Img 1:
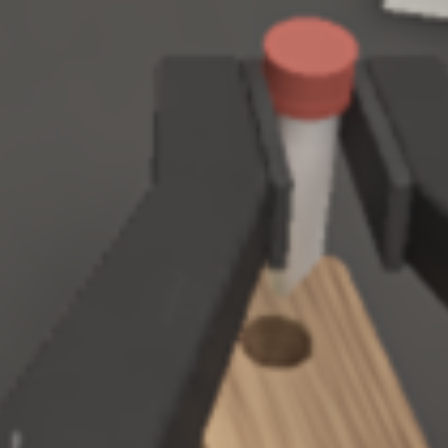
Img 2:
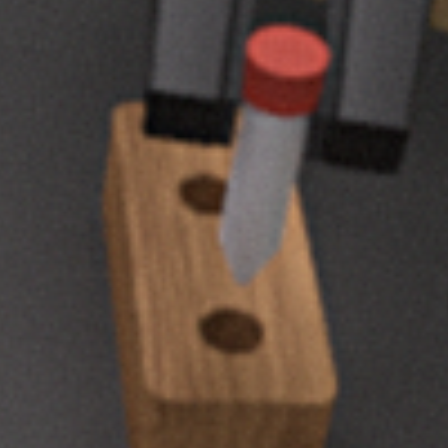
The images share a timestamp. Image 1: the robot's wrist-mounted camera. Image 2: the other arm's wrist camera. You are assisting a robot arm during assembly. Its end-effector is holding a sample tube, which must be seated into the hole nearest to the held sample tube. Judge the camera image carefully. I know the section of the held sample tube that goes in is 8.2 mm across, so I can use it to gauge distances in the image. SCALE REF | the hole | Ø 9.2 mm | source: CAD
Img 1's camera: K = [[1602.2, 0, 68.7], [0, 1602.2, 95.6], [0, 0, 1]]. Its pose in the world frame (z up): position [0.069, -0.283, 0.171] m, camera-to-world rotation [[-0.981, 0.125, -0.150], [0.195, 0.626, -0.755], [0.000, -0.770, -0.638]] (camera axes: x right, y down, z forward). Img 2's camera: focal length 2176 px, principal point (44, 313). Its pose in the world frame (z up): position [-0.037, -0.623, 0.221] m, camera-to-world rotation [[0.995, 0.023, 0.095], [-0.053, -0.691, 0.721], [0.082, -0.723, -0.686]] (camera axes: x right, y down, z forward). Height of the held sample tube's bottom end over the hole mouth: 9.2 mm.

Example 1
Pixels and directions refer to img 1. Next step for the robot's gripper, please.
It's lined up and straight, so guide it straight in.
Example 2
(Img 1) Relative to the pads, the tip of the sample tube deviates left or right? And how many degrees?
0°
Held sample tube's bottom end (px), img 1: (282, 290)
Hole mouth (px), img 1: (276, 340)
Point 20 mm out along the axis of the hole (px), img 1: (290, 227)
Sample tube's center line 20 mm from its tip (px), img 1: (296, 169)
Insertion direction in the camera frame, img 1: [0.00, 0.77, 0.64]
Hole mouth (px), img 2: (232, 329)
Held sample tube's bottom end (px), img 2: (241, 280)
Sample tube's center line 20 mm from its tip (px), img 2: (265, 165)
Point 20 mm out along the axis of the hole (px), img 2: (253, 219)
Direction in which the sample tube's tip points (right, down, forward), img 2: [-0.09, 0.72, 0.69]
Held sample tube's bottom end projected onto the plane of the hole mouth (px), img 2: (232, 329)
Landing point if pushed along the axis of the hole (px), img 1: (276, 340)
